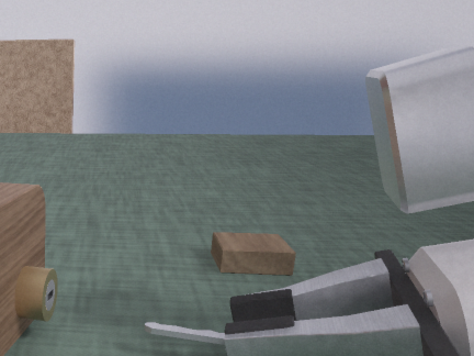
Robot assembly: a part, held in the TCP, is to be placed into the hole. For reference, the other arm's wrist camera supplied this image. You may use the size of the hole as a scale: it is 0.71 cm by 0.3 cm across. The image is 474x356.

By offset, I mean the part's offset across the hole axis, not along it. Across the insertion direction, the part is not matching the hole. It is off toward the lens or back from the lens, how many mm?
Back from the lens, 3.5 mm.
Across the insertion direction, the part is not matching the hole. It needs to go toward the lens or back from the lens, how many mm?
Toward the lens, 3.5 mm.
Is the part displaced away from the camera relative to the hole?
Yes
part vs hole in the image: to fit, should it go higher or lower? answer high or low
high
